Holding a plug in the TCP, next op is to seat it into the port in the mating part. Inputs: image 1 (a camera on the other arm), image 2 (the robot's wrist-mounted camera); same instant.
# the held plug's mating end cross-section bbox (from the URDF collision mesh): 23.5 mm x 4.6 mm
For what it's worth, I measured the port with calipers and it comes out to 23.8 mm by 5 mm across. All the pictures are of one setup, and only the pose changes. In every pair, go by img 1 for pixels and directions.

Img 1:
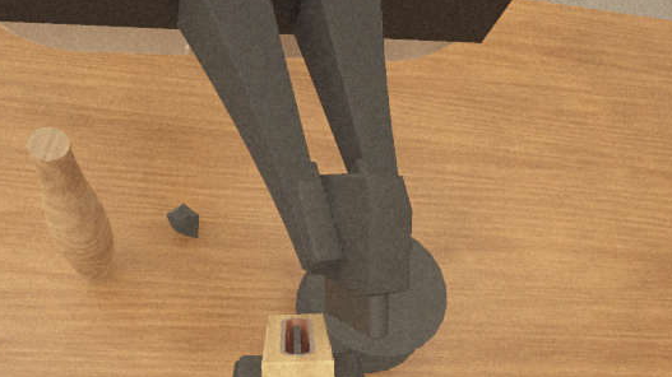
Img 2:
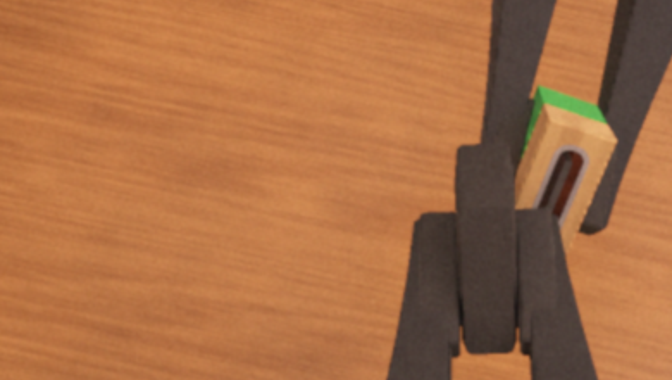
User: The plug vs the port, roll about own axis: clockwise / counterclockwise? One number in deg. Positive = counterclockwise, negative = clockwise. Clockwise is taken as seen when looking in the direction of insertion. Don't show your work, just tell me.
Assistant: 21.4

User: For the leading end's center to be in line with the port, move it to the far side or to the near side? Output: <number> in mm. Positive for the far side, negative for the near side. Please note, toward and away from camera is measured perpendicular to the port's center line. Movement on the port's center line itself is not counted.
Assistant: -3.3

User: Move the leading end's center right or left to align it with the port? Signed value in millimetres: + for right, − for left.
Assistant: -12.3

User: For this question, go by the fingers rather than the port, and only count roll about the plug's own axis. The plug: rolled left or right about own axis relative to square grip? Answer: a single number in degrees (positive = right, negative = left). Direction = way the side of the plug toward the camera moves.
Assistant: 0.0

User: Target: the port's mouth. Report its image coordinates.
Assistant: (296, 334)

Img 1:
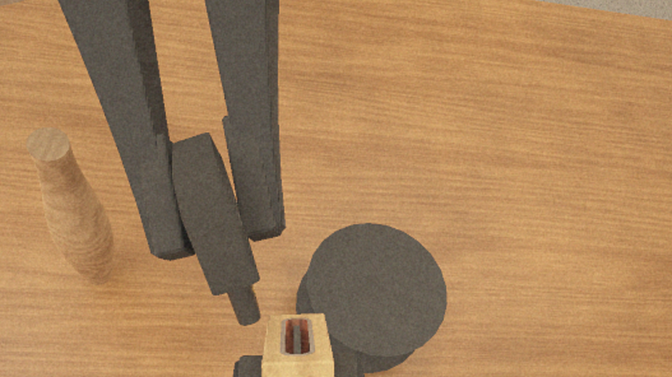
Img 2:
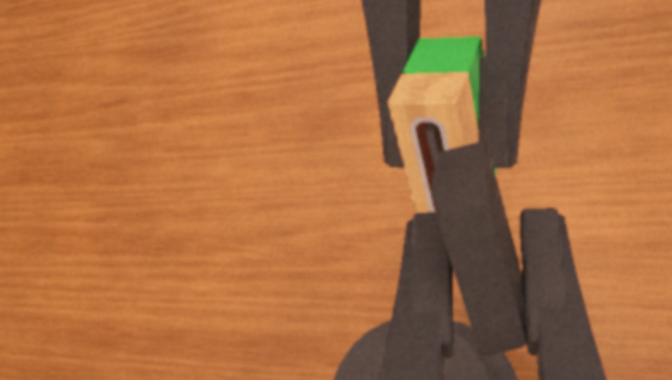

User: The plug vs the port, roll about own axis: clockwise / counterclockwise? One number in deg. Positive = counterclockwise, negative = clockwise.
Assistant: 8.1

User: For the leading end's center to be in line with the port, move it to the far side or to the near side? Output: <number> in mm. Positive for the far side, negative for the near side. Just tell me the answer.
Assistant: -1.0

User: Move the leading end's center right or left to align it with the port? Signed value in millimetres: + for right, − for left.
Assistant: 10.7

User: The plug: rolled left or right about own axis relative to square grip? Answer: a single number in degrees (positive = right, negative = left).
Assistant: 12.6

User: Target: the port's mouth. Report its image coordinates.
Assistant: (296, 334)

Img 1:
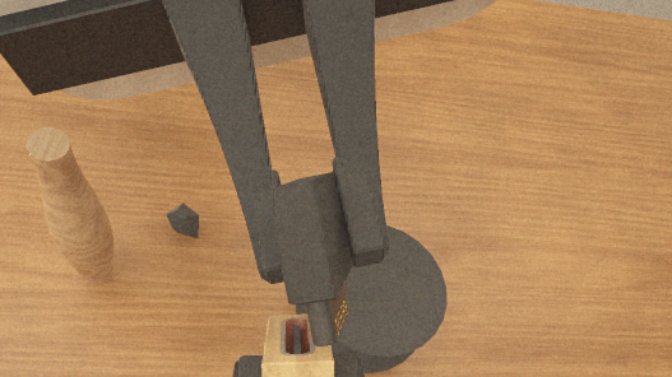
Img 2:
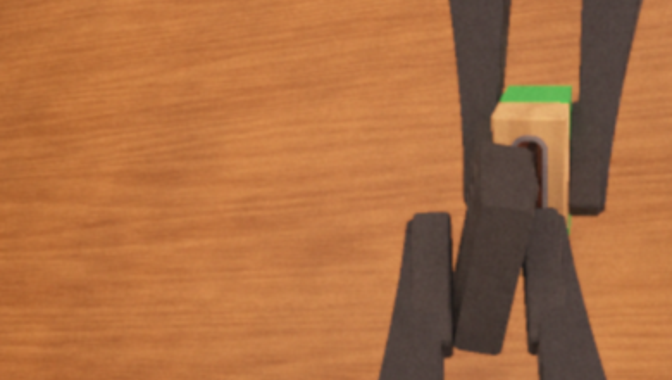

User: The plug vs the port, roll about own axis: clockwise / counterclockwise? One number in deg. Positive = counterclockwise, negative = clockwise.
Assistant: -12.8

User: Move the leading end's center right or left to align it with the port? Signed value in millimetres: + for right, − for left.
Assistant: -7.6

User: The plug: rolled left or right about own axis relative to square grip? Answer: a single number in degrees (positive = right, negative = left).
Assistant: -12.8

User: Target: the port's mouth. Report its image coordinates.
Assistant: (296, 334)

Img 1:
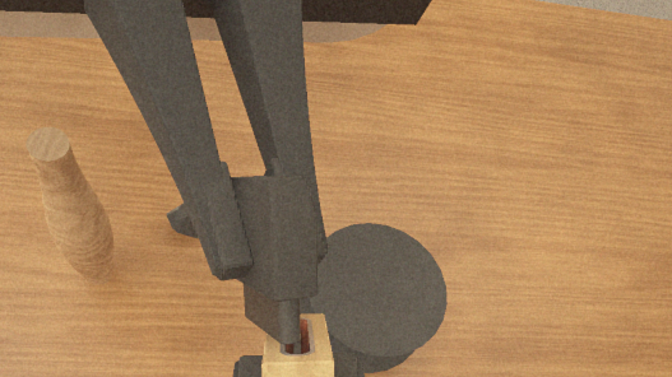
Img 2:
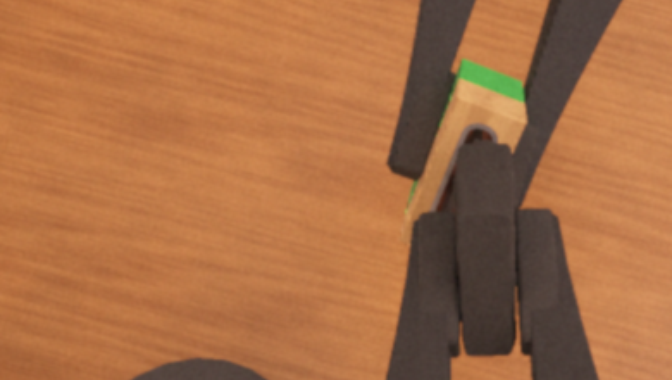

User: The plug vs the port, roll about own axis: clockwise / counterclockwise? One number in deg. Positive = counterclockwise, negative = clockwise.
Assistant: 23.6

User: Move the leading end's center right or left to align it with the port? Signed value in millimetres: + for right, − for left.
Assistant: 5.5

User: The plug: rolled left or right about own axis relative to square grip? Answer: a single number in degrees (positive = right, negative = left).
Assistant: 0.0

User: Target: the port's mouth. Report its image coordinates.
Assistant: (296, 334)
